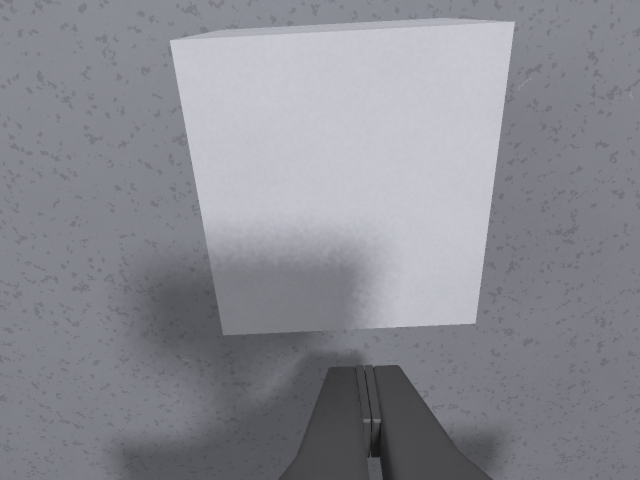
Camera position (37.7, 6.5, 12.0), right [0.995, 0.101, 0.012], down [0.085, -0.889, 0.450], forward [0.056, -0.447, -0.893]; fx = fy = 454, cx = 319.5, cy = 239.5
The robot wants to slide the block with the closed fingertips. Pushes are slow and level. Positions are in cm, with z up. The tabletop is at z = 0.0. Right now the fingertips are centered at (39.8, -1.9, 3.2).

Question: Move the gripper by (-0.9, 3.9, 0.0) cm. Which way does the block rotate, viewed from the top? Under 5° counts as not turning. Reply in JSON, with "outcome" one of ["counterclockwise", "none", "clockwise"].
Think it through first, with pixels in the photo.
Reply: The push goes from (363, 382) to (347, 247).
In the photo, it goes mostly up.
The center of mass is at (339, 167). Projected to the push's height, it's at (342, 183).
The push's line passes through the center of mass.
Pushing up, through the center of mass, slides it with almost no turn.
Answer: {"outcome": "none"}
